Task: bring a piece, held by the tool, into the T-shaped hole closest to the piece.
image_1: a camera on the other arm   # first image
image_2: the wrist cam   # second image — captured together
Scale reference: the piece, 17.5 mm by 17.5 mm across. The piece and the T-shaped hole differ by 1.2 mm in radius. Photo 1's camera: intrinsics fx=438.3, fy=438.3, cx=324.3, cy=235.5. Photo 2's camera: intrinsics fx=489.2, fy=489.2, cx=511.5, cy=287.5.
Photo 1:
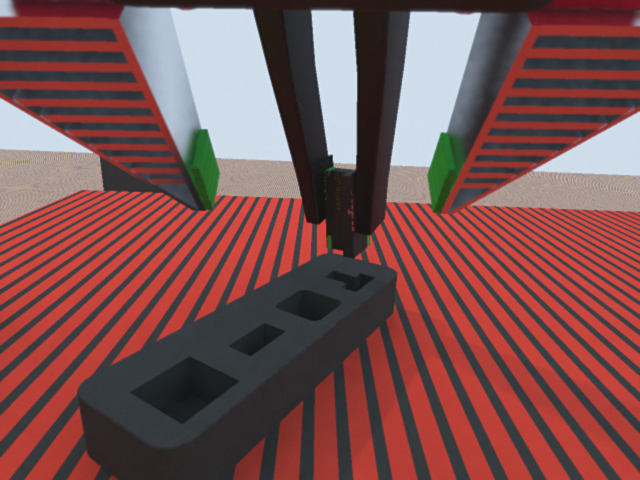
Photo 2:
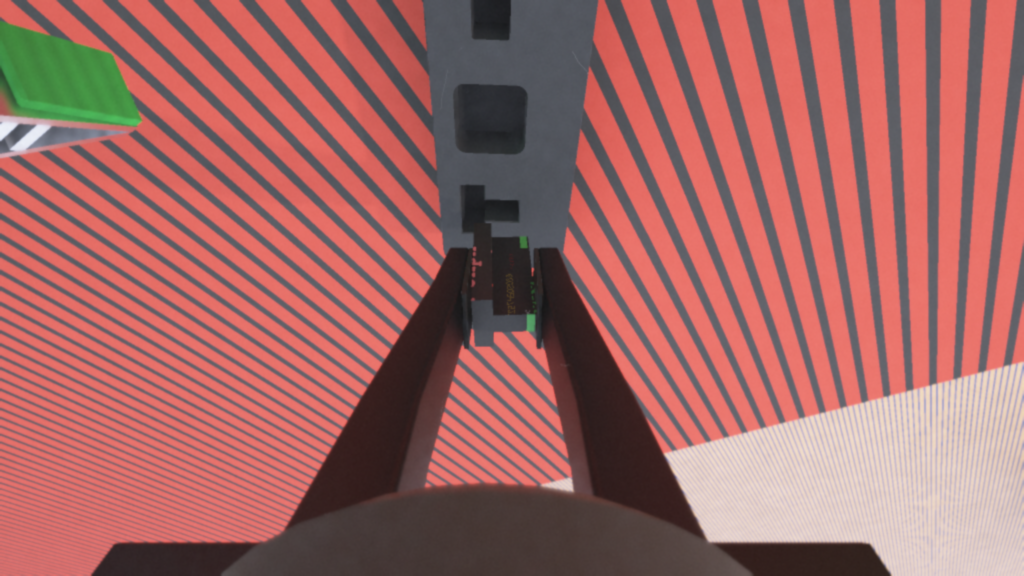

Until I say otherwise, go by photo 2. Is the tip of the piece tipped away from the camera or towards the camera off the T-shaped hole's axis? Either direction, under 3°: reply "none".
Away

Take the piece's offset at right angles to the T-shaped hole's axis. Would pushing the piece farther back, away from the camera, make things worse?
Yes

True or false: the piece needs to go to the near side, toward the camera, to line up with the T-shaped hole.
True

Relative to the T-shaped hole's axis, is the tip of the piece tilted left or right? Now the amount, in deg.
Left, 2.1°

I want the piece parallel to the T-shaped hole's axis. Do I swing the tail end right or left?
Left

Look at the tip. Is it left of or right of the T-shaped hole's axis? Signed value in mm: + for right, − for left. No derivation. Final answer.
4.4

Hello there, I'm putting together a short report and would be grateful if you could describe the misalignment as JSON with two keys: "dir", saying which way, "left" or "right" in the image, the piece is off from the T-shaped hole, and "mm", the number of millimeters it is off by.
{"dir": "right", "mm": 4.4}

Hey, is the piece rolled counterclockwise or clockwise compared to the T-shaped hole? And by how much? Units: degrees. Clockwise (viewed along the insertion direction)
Counterclockwise, 2.0°
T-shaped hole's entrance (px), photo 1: [347, 278]
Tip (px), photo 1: [345, 248]
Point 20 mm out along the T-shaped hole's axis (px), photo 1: [349, 239]
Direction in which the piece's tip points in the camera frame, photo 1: [0.03, 0.93, 0.37]
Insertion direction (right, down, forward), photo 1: [-0.04, 0.95, 0.32]
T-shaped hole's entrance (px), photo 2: [490, 210]
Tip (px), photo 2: [501, 245]
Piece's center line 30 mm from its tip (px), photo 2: [504, 304]
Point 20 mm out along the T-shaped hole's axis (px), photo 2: [488, 247]
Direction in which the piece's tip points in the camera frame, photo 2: [-0.04, -0.63, 0.77]
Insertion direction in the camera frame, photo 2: [0.00, -0.69, 0.72]
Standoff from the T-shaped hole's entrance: 13.1 mm
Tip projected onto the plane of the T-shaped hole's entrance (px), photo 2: [502, 221]
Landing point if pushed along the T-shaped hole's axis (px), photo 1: [344, 273]

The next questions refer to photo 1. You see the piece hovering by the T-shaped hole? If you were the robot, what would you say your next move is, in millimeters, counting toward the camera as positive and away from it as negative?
+5.9 mm

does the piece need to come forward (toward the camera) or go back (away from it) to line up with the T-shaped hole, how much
forward, 5.9 mm
